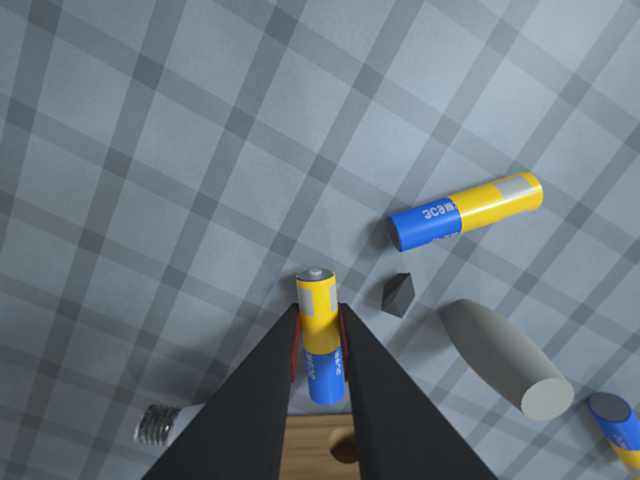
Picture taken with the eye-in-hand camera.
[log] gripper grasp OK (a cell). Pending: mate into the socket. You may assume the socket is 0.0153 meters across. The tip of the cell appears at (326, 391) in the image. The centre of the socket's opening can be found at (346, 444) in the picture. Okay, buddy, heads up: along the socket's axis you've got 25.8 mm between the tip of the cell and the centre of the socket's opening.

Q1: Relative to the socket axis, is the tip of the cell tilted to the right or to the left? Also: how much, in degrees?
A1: right, 5.6°
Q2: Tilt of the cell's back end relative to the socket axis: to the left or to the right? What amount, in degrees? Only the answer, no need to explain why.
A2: left, 5.6°
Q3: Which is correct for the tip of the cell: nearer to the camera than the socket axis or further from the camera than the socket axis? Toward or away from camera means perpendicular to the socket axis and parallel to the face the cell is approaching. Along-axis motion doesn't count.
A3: further
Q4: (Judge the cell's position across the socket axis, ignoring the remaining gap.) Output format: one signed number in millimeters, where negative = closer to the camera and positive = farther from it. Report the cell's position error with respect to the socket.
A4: 1
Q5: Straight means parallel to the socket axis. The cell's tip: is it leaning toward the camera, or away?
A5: toward
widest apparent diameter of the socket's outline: 38 px
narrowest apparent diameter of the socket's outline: 35 px
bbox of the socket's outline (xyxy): [328, 427, 364, 464]
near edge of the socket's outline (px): (346, 464)
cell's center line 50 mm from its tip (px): (315, 273)
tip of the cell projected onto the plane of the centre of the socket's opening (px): (326, 440)
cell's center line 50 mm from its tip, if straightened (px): (327, 276)
